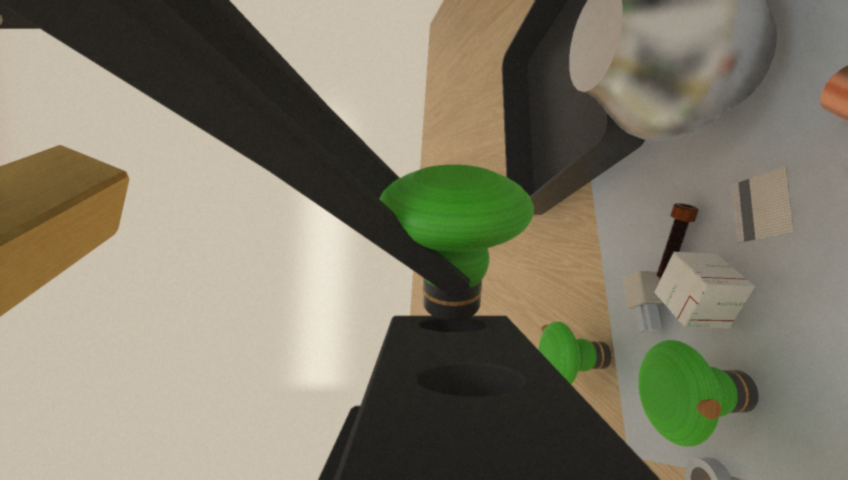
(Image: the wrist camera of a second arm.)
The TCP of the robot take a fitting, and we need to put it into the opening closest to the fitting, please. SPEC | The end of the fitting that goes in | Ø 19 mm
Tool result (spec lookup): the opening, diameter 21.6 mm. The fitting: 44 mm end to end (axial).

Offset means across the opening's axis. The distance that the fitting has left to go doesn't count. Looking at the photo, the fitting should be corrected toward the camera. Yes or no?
Yes
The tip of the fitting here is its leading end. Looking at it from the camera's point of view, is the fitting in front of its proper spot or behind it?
behind
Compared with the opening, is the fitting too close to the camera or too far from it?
Too far
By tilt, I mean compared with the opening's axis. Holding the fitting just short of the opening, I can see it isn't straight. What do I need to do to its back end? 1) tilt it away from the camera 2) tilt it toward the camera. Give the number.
1
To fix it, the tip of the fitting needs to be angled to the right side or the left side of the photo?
It needs to be angled to the right side.
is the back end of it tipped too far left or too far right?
right
